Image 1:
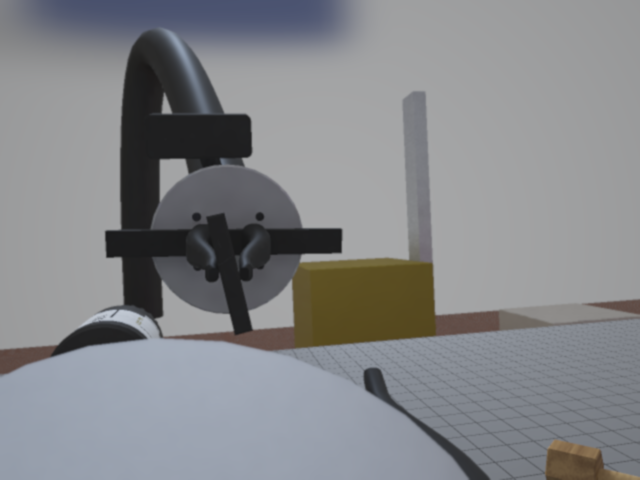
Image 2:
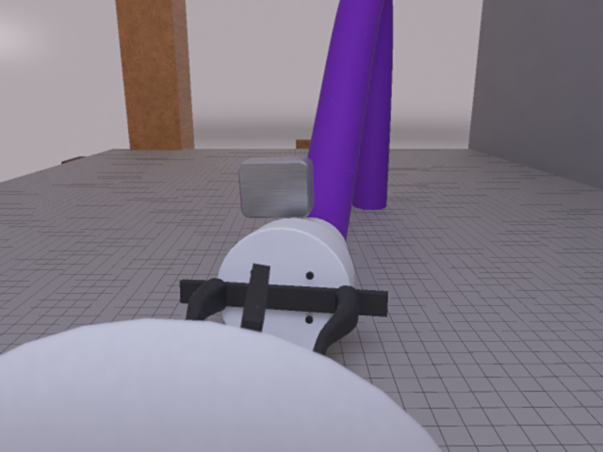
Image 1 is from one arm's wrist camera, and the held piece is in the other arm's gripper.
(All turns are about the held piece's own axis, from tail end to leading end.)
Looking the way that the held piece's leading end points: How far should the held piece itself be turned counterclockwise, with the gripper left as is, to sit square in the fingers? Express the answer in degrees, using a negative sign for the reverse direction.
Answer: 13
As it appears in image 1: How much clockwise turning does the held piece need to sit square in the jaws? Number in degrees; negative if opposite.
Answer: 13
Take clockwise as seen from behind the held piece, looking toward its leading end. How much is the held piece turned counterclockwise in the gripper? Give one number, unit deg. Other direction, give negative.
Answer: -13
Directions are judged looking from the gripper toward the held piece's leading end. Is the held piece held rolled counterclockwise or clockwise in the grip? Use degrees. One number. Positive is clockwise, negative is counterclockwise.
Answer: 13
